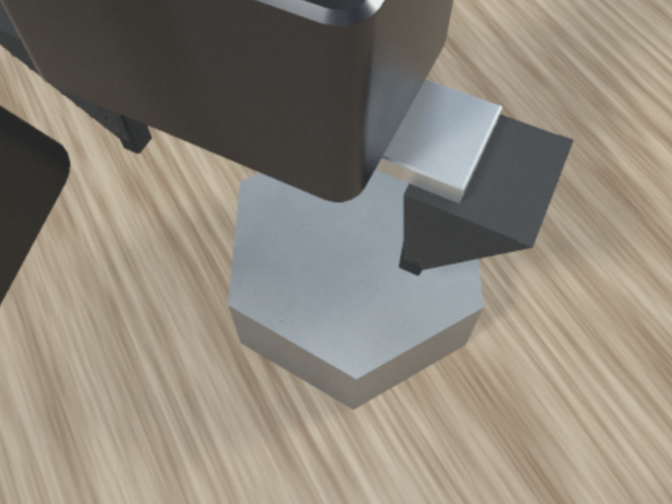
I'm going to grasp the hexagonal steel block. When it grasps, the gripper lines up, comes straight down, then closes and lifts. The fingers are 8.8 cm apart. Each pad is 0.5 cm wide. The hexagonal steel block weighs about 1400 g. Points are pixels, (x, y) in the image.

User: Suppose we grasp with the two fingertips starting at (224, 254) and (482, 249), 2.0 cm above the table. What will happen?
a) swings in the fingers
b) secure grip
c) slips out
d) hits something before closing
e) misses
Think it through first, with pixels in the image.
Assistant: Way in: clear.
The fingers overlap it by 1.3 cm from their tips.
Width at the pads: 7.7 cm
Once gripped, the pads press on it head-on.
Weight: about 1400 g
Center of mass: (353, 263), 0.3 cm horizontally from the middle of where it's gripped
The pads can hold that.
Answer: b
